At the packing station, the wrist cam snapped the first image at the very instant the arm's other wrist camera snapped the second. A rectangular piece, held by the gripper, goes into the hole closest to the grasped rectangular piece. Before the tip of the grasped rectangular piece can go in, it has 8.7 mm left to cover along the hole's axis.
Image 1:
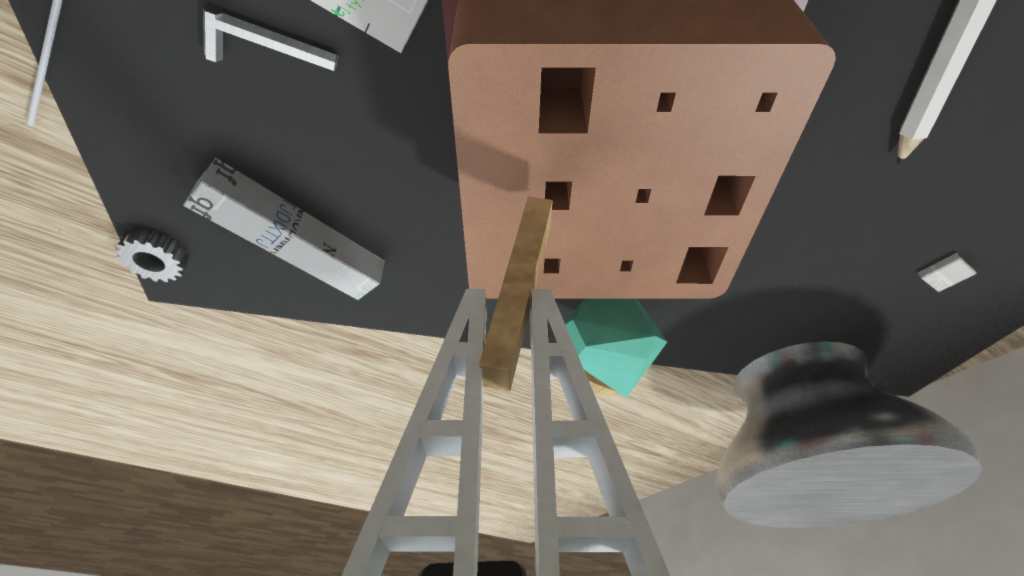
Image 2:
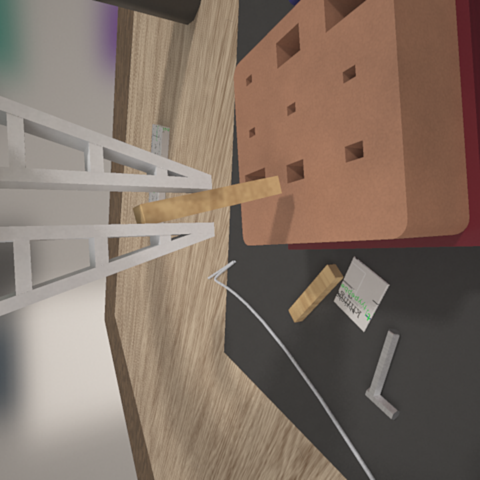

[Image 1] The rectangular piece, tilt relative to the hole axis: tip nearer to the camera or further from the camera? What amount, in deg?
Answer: 0°
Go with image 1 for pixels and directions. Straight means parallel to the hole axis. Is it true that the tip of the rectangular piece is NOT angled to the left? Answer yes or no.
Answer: yes
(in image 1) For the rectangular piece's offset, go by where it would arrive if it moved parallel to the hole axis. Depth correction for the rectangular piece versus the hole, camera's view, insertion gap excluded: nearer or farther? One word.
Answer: farther
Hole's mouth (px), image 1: (557, 196)
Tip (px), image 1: (539, 210)
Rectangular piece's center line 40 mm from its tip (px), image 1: (505, 339)
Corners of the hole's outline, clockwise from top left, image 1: (545, 181), (572, 181), (569, 209), (544, 209)
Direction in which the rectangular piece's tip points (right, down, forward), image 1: [0.21, -0.77, 0.61]
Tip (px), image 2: (272, 186)
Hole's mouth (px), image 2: (295, 171)
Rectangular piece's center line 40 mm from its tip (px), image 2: (169, 209)
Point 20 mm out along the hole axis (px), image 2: (248, 168)
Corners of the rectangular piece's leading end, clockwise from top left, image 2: (263, 180), (278, 175), (282, 193), (267, 196)
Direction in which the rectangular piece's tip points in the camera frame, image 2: [0.83, -0.25, 0.50]
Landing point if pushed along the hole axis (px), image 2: (291, 187)
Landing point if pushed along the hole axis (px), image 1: (538, 189)
